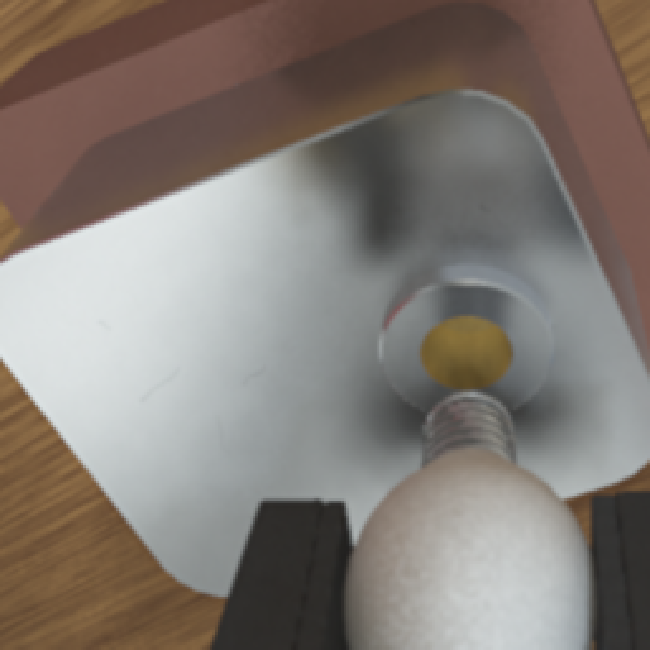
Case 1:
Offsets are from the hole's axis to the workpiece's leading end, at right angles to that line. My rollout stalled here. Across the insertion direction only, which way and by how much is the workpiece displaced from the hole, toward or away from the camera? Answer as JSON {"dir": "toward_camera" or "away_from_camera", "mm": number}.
{"dir": "away_from_camera", "mm": 6.0}

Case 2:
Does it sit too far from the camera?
Yes.

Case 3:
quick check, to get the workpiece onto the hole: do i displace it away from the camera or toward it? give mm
toward the camera, 6.0 mm

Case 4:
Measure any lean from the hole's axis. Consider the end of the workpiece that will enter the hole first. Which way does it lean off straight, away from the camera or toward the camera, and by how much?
Away from the camera, 10°

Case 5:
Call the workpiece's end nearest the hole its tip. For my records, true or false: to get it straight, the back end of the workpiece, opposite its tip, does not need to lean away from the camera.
False

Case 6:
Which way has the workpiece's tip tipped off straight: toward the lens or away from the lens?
Away from the lens, by 10°.
